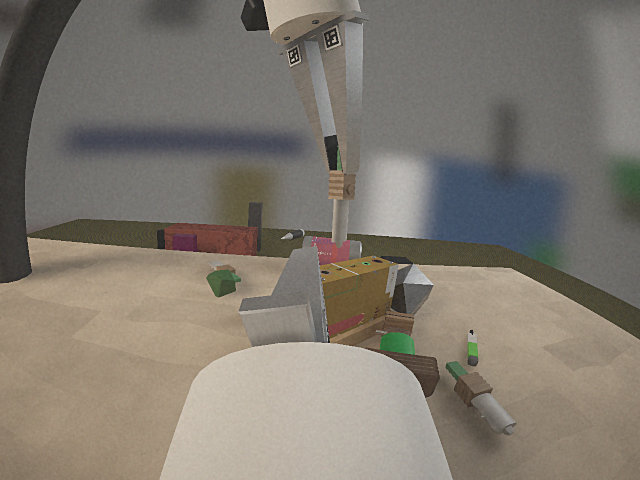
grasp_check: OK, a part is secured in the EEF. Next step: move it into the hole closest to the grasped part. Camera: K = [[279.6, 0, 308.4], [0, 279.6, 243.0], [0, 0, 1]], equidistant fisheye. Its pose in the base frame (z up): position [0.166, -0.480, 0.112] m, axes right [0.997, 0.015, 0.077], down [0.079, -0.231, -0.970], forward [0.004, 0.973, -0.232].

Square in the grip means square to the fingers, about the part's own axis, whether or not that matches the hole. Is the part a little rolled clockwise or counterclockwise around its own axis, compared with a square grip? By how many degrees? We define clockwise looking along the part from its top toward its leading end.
Hard to tell from this view: somewhere between 22.0 degrees clockwise and 35.0 degrees counterclockwise. I'd look again from closer, or from another side.
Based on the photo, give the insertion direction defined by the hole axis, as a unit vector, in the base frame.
[0.00, 0.00, -1.00]
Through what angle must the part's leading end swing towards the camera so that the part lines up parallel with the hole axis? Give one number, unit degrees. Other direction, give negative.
-2.3
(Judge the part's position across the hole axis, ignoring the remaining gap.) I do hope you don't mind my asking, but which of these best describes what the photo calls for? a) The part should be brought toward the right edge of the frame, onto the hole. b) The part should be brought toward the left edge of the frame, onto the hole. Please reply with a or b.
a
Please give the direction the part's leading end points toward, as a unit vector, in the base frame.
[0.04, -0.05, -1.00]
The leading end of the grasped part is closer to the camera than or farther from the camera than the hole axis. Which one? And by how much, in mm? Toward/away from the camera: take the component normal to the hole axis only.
Hard to tell from this view: probably between 4 mm closer and 7 mm farther. I'd look again from closer, or from another side.
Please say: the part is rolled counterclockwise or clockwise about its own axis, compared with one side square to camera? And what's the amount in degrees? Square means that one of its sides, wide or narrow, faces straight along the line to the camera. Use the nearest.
Can't tell exactly from this view: probably between 79.0 degrees clockwise and 23.0 degrees clockwise. I'd look again from closer, or from another side.
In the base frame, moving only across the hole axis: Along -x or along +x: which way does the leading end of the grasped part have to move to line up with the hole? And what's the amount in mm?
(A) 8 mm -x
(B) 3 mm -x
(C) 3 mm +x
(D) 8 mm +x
C
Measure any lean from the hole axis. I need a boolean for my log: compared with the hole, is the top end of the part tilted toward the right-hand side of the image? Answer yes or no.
no
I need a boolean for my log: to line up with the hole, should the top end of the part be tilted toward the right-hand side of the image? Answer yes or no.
yes
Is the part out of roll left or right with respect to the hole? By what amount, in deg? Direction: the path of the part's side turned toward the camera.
Unclear from this view: probably between 18.0 degrees left and 39.0 degrees right. I'd look again from closer, or from another side.
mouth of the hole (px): (340, 269)
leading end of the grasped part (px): (338, 247)
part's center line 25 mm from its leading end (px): (340, 216)
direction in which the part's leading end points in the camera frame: [-0.04, 0.98, 0.19]
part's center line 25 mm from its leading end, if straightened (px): (341, 217)
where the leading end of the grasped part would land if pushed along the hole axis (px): (336, 269)
